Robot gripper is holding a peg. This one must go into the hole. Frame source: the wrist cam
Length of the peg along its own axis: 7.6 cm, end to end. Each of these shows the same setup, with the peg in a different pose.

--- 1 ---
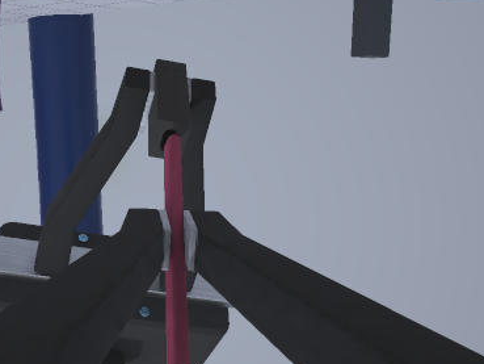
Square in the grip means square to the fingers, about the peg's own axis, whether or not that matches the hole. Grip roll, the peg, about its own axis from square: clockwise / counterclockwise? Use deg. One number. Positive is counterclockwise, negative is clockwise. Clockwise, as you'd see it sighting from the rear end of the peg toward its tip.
-13
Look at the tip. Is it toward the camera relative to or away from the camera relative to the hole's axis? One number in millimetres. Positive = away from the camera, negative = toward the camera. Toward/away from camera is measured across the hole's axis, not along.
-2
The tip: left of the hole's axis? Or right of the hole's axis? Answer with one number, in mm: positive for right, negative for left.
+1
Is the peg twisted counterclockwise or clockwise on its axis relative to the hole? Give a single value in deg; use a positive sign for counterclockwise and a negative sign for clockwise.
-4
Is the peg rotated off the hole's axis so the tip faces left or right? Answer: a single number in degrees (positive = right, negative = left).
+1
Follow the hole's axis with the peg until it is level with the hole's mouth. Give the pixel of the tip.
[171, 134]
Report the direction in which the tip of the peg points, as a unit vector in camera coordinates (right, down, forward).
[0.04, -0.75, 0.66]

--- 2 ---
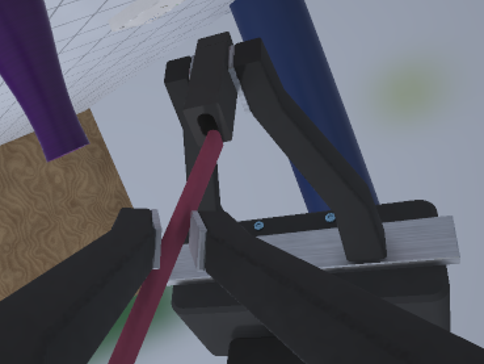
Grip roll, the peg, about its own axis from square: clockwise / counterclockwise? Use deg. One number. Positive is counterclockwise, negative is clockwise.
+22
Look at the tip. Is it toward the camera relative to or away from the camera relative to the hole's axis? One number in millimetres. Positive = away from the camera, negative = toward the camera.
+4
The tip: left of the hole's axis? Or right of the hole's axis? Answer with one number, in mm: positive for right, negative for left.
+3
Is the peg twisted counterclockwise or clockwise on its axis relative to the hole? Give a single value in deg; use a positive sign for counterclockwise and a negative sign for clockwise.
-5
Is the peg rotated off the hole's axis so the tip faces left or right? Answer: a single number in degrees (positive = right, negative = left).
+11
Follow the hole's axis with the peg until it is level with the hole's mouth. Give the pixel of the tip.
[216, 137]
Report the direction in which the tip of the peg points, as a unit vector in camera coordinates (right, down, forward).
[0.38, -0.78, 0.50]

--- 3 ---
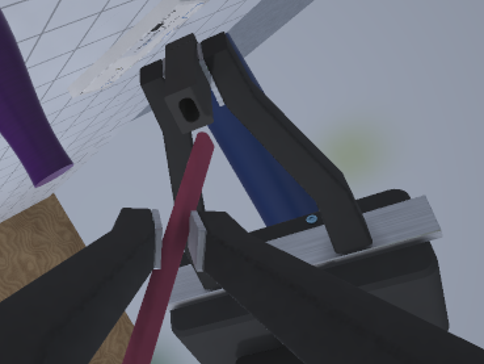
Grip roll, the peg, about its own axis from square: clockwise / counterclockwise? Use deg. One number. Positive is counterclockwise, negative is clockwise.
+32
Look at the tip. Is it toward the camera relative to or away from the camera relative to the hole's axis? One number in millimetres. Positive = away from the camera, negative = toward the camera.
+5
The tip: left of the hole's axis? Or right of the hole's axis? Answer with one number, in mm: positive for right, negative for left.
+4
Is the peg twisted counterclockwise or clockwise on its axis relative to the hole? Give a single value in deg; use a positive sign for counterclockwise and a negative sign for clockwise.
+2
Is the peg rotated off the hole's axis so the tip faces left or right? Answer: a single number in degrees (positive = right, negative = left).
+15
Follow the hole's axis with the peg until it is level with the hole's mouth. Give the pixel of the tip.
[204, 123]
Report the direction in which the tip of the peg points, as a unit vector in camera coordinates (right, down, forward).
[0.30, -0.77, 0.56]
